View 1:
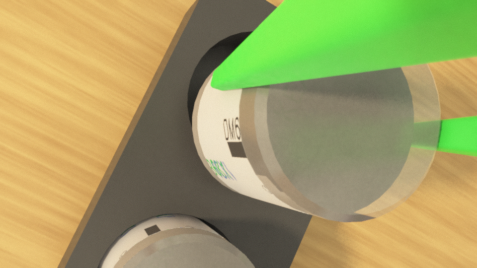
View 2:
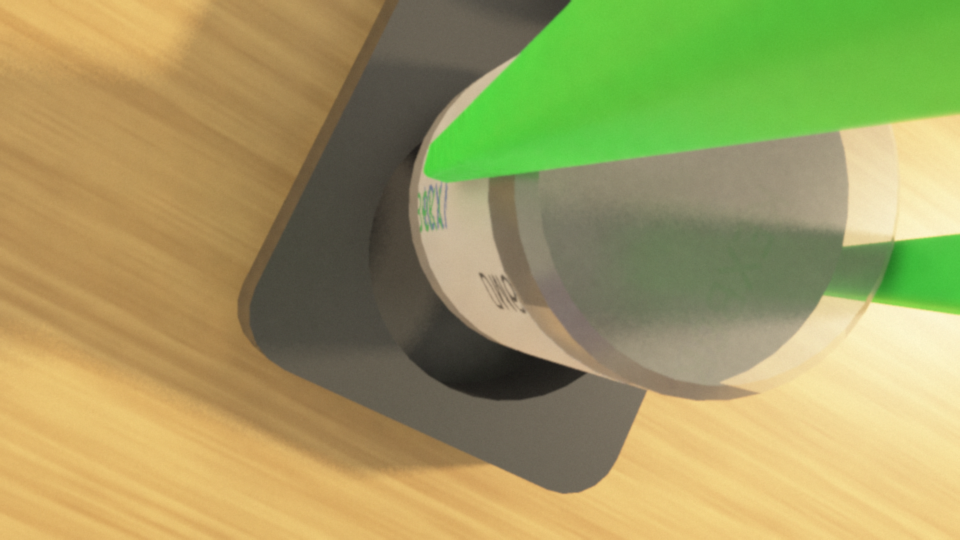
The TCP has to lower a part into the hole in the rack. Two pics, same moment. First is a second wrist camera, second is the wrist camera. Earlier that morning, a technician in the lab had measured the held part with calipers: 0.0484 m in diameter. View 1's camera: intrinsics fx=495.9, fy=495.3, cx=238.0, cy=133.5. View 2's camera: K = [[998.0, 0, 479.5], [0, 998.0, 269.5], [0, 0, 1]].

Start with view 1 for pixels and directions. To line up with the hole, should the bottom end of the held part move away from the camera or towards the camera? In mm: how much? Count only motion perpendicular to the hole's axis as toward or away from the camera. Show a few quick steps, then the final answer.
View 1: leading end at x=261, y=124, hole at x=257, y=102
View 2: leading end at x=547, y=208, hole at x=511, y=256
Let g be the gap along the axis, d the offset away from view 1's camera, and s the offset downward in view 1
s ≈ 7.5 mm
In view 1 it looks -0.2 mm out along the axis: 0.34 g + 0.94 d - 0.06 s = -0.2
In view 2 it looks 6.4 mm out along the axis: 0.33 g - 0.94 d - 0.08 s = 6.4
Solving: g = 10.8 mm, d = -3.6 mm
Answer: away, 3.6 mm

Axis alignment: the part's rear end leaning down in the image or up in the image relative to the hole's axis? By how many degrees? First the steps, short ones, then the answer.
Leading end at x=261, y=124
50 mm back along its center line: x=337, y=116
If it were straight, that would be at x=332, y=120
The difference has a component of 3.0 px up in the image
At about 4.16 px/mm, that's 3.0 / 4.16 = 0.7 mm
Its rear end leans asin(0.7 / 50) = 1° that way, so its leading end points down in the image
Answer: up, 1 degree

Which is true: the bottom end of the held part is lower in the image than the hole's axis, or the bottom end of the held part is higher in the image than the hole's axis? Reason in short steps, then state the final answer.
Leading end at x=261, y=124, hole at x=257, y=102
Gap along the axis ≈ 10.7 mm
Pushed straight in, it lands at x=250, y=125
Its miss has a component of 21.1 px down in the image
Scale that way ≈ 2.8 px/mm
Offset = 21.1 / 2.8 = 7.5 mm
Answer: lower

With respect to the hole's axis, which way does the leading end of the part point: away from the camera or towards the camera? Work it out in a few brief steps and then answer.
If it were straight, the part would be seen about 20° from end-on
It's seen about 22° from end-on
Its rear end leans 22 - 20 = 2° away from the camera, so its leading end points towards the camera
Answer: towards
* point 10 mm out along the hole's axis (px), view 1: x=267, y=101
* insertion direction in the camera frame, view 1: [-0.30, 0.00, 0.95]
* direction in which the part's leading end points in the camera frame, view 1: [-0.32, 0.02, 0.95]
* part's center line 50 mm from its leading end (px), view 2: x=688, y=190
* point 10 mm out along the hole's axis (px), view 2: x=531, y=255
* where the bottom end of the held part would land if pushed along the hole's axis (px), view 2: x=525, y=211

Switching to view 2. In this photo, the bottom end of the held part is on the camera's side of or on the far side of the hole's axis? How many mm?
far side, 3.5 mm

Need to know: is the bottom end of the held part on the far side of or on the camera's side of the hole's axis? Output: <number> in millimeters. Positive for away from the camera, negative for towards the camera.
3.5
